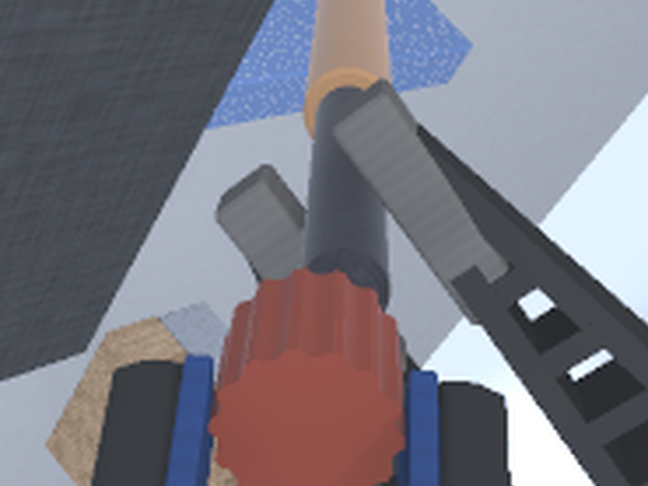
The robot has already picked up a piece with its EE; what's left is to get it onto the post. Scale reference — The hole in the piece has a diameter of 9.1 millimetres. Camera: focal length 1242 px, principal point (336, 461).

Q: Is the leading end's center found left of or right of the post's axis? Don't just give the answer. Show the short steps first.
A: Leading end at (313, 348), post at (343, 300)
Gap along the axis ≈ 12.1 mm
Pushed straight on, it lands at (317, 289)
Its miss has a component of 27.4 px left
Scale that way ≈ 10.67 px/mm
Offset = 27.4 / 10.67 = 2.6 mm
Answer: left
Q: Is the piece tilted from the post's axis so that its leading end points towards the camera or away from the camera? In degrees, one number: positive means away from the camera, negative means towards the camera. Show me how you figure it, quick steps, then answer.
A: If it were straight, the piece would be seen about 27° from end-on
It's seen about 29° from end-on
Its tail end leans 29 - 27 = 2° away from the camera, so its leading end points towards the camera
Answer: -2
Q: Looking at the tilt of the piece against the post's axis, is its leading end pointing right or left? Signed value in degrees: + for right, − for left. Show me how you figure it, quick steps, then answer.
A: Leading end at (313, 348)
10 mm back along its center line: (308, 409)
If it were straight, that would be at (309, 405)
The difference has a component of 0.5 px left
At about 12.74 px/mm, that's 0.5 / 12.74 = 0.0 mm
Its tail end leans asin(0.0 / 10) = 0° that way
Answer: 0
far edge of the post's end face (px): (342, 324)
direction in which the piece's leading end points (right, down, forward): [0.02, -0.56, 0.83]
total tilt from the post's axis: 2°
